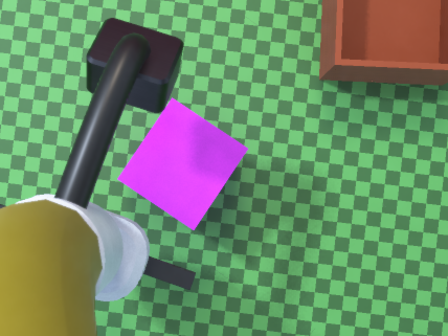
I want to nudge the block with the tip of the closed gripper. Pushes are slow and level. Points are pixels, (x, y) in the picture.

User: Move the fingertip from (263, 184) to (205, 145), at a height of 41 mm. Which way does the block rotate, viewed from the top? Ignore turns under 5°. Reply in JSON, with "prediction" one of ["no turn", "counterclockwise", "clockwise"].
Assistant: {"prediction": "counterclockwise"}
